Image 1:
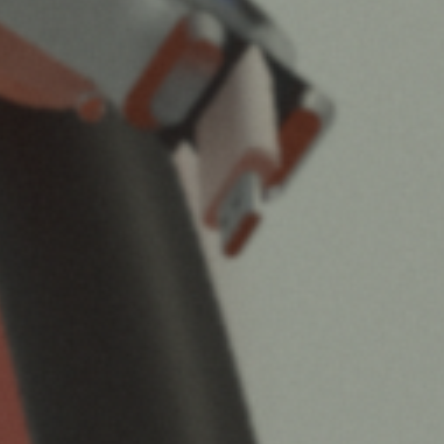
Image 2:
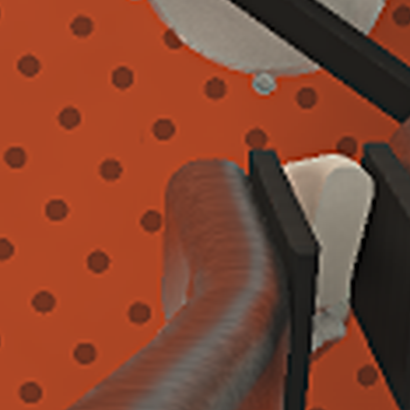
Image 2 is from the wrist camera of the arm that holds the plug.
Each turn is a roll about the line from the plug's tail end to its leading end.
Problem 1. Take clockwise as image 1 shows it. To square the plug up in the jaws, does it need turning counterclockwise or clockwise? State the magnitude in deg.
clockwise, 18°
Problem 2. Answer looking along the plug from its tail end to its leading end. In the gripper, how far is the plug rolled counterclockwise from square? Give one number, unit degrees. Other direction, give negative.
-18
